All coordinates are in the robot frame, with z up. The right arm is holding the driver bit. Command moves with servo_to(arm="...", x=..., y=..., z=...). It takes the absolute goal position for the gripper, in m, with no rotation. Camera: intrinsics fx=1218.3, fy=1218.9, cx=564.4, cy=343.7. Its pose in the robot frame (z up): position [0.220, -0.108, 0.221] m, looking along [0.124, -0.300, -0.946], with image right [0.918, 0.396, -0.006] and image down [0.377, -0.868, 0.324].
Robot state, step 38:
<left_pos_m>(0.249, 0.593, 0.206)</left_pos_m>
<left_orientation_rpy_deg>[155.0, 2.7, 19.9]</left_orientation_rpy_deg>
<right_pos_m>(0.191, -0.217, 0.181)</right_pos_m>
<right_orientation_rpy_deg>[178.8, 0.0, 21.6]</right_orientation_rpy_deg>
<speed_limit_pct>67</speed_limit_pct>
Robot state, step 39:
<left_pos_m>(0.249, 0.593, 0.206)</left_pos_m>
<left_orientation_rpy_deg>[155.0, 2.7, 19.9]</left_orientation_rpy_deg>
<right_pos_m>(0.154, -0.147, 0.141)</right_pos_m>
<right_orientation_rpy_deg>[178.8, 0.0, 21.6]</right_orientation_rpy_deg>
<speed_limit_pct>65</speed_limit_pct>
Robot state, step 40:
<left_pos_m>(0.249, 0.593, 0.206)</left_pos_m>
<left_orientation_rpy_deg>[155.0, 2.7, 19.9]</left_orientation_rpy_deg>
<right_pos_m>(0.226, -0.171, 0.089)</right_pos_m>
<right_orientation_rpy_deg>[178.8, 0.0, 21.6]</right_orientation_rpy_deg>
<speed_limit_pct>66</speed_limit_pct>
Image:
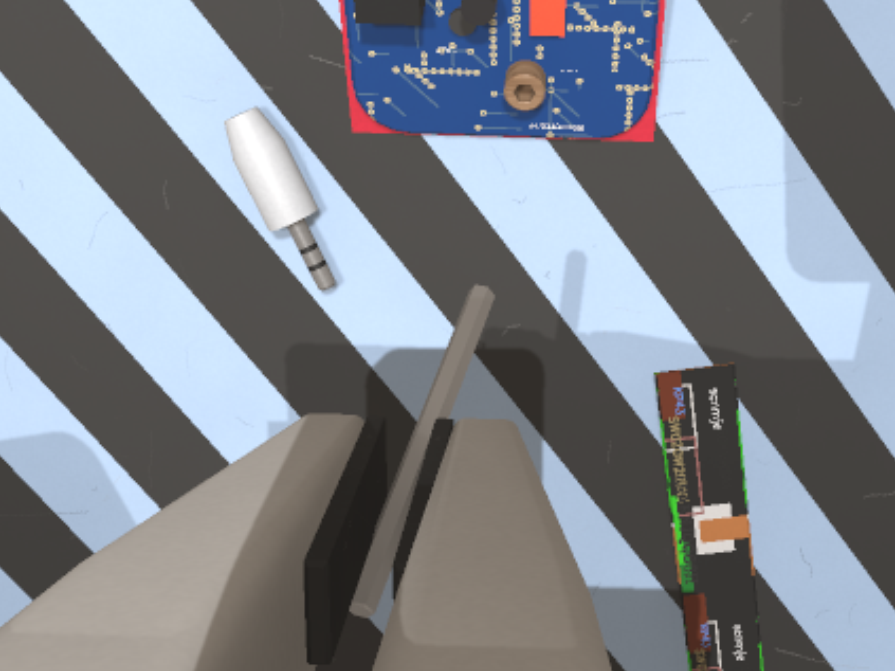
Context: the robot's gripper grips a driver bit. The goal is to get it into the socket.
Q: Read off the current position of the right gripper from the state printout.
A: (0.226, -0.171, 0.089)
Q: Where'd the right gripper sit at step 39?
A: (0.154, -0.147, 0.141)
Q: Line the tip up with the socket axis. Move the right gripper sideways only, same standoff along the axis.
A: servo_to(arm="right", x=0.230, y=-0.173, z=0.087)
